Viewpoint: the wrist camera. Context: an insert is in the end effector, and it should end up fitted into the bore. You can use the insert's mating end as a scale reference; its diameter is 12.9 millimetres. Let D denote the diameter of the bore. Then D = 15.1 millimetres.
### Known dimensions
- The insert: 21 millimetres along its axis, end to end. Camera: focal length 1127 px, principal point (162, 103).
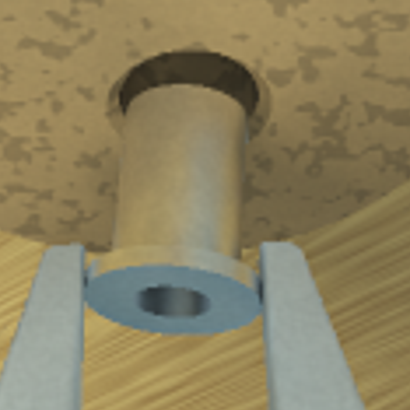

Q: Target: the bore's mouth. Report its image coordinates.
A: (189, 108)

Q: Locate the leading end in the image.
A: (186, 117)

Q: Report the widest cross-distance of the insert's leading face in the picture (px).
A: 120

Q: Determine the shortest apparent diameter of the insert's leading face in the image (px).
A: 63

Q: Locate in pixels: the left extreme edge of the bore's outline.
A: (119, 110)

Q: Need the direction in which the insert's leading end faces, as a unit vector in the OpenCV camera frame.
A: [0.08, -0.84, 0.53]

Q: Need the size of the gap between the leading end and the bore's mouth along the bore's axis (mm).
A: 1.3

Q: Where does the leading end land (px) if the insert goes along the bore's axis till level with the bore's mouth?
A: (186, 108)

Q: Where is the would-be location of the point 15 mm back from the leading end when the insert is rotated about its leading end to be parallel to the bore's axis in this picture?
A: (190, 233)

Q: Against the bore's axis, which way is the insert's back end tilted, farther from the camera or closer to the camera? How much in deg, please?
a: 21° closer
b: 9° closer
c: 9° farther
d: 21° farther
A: c

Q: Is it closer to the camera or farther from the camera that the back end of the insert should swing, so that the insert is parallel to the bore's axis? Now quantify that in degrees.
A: 9° closer

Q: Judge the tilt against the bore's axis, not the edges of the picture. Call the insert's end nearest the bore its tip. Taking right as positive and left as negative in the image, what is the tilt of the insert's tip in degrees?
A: 6°

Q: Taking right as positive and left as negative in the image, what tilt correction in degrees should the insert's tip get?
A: -6°

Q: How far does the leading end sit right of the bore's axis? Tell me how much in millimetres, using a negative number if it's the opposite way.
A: -0.3
